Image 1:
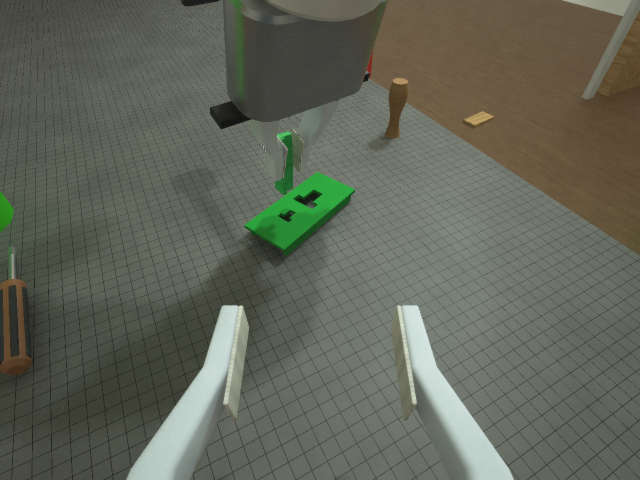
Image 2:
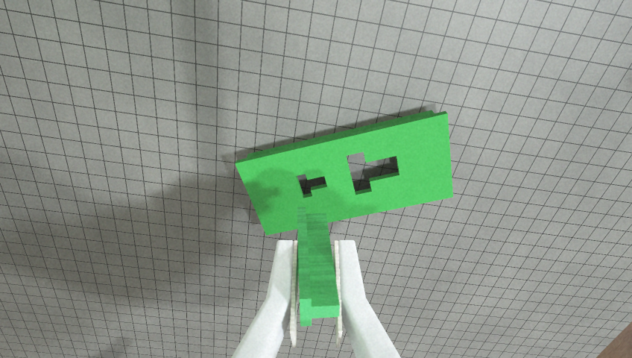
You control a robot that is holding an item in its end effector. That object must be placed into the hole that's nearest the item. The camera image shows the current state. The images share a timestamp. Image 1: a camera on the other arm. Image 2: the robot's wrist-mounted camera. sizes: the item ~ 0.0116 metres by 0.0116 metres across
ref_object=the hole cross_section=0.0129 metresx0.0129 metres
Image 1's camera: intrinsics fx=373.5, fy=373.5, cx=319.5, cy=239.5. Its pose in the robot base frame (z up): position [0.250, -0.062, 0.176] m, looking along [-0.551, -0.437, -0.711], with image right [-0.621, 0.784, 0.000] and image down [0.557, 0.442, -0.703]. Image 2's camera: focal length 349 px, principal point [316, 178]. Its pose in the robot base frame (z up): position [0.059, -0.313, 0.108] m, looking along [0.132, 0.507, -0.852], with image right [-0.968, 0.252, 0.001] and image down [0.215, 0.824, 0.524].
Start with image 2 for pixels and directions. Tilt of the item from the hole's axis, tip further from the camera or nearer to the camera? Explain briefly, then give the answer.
Tip at [311, 218]
30 mm back along its center line: [316, 272]
If it were straight, that would be at [310, 274]
The difference has a component of 2.0 px nearer to the camera
At about 2.15 px/mm, that's 2.0 / 2.15 = 0.9 mm
Its rear end leans asin(0.9 / 30) = 2° that way, so its tip points further from the camera
Answer: Further
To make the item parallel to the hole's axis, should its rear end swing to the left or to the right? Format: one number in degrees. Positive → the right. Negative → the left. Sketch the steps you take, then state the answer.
Tip at [311, 218]
30 mm back along its center line: [316, 272]
If it were straight, that would be at [310, 274]
The difference has a component of 5.5 px to the right
At about 3.03 px/mm, that's 5.5 / 3.03 = 1.8 mm
Its rear end leans asin(1.8 / 30) = 3° that way, so its tip points to the left
Answer: -3
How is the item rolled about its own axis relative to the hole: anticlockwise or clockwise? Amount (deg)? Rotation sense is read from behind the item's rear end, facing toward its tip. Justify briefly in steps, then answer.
Across its tip, its midline runs from [297, 218] to [325, 217]
Matched to the hole, that would run from [297, 221] to [325, 214]
So it's rolled about 15° clockwise
Answer: Clockwise, 15°
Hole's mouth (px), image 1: [288, 215]
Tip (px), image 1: [285, 189]
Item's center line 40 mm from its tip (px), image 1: [283, 142]
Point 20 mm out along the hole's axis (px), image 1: [286, 196]
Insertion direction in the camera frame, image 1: [0.00, 0.70, 0.71]
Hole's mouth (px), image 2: [312, 184]
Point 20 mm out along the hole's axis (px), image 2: [312, 210]
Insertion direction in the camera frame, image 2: [0.00, -0.52, 0.85]
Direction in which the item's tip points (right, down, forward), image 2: [-0.06, -0.50, 0.87]
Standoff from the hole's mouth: 26.4 mm
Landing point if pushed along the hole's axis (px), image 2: [312, 183]
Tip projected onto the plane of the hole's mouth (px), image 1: [287, 214]
